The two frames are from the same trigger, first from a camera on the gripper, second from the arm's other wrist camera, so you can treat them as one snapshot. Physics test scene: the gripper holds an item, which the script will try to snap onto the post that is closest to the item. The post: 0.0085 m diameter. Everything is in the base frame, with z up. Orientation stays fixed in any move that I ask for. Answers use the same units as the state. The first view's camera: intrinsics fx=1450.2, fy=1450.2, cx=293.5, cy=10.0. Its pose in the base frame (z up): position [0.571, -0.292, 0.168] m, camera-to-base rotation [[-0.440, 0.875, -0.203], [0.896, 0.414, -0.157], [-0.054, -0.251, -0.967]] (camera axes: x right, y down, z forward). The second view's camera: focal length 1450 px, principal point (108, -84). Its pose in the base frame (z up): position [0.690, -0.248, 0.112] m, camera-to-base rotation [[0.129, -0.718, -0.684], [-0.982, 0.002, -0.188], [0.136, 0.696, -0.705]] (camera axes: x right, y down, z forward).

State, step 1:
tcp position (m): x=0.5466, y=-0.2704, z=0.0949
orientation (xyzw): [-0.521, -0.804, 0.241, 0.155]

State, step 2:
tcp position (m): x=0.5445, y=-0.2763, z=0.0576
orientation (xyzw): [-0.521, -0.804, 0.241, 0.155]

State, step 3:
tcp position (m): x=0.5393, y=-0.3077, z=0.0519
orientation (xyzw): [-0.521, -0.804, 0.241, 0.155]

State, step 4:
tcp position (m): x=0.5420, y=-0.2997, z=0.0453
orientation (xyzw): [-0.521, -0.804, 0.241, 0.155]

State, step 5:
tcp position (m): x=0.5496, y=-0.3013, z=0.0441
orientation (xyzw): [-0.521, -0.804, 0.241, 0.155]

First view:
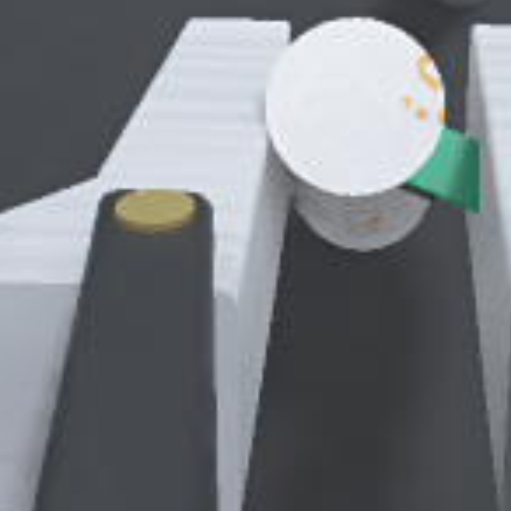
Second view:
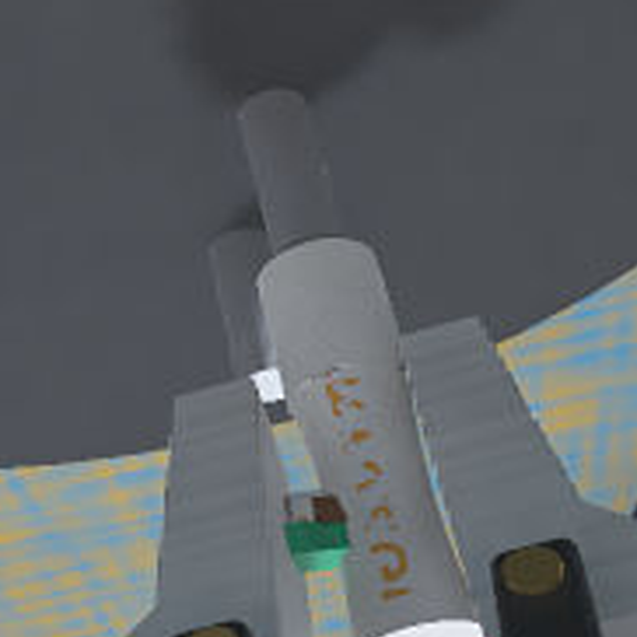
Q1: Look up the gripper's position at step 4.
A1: x=0.5420, y=-0.2997, z=0.0453
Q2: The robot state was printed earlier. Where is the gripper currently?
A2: x=0.5496, y=-0.3013, z=0.0441
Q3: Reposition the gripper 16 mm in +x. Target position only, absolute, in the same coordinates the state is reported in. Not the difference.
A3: x=0.5656, y=-0.3013, z=0.0441
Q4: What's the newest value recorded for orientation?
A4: [-0.521, -0.804, 0.241, 0.155]
